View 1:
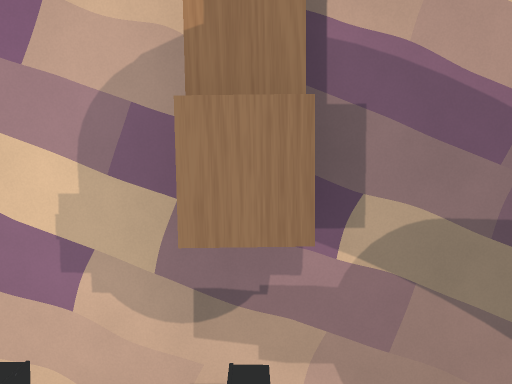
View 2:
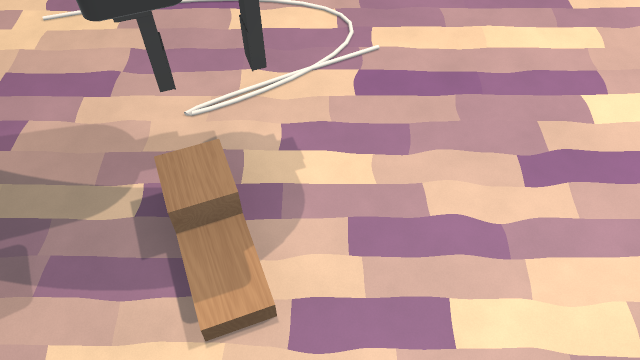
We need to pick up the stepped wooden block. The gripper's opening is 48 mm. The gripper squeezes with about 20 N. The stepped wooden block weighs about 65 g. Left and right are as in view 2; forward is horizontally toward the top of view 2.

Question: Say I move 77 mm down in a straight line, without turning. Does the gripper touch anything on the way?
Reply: Yes
